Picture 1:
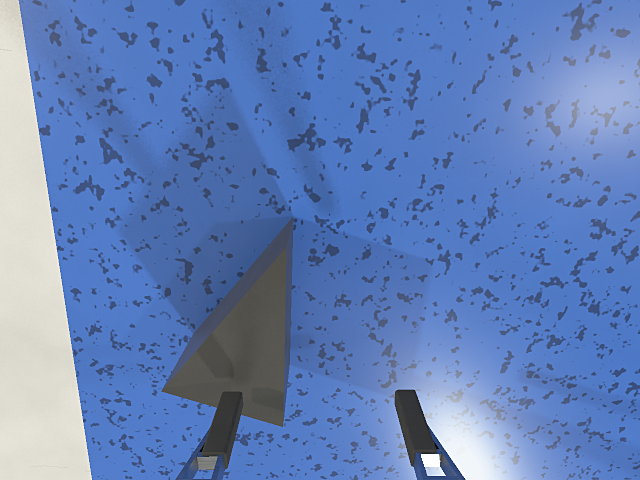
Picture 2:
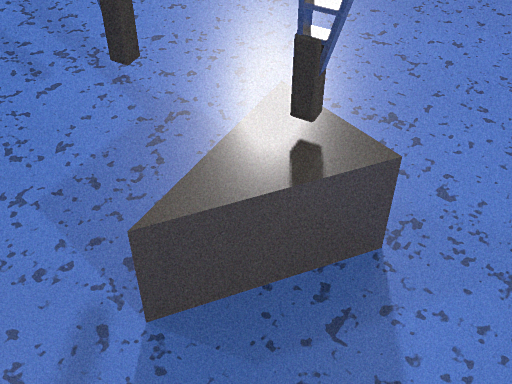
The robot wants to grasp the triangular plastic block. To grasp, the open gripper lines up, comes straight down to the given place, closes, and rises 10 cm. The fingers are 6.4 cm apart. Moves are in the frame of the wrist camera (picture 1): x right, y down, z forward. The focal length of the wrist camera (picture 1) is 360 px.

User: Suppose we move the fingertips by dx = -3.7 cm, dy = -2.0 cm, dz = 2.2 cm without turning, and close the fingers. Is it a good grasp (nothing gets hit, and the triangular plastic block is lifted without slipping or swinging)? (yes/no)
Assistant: yes

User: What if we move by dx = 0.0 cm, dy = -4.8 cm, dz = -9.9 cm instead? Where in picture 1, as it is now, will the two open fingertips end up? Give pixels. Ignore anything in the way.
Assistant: (98, 369) and (533, 364)
